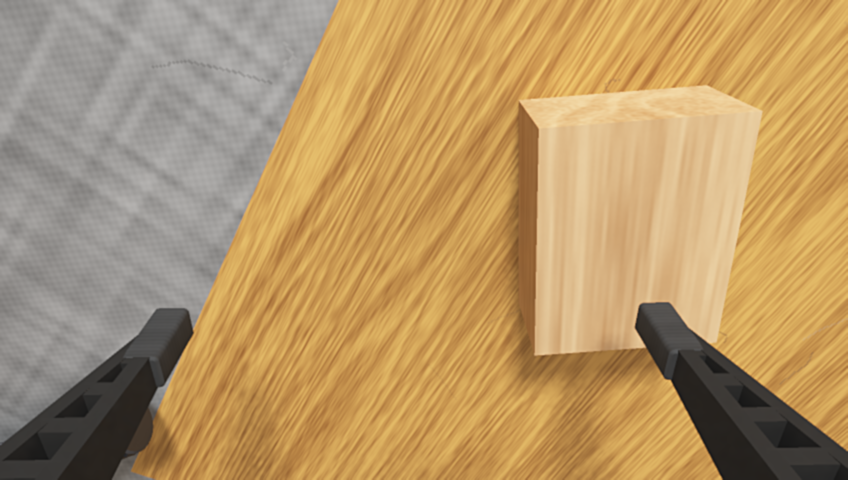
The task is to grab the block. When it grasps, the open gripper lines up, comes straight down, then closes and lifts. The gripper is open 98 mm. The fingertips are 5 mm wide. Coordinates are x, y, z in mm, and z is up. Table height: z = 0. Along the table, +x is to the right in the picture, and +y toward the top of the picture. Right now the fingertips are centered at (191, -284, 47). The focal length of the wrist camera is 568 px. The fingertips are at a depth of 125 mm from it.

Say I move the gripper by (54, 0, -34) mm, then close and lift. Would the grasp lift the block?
Yes.

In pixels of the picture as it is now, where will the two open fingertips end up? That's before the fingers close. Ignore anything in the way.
(431, 245) and (785, 241)

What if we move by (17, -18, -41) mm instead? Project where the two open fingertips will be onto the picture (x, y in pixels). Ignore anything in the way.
(309, 289) and (635, 286)

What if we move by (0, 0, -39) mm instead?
(239, 240) and (587, 237)

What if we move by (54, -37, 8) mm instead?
(439, 464) and (845, 457)

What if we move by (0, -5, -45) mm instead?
(247, 245) and (580, 242)
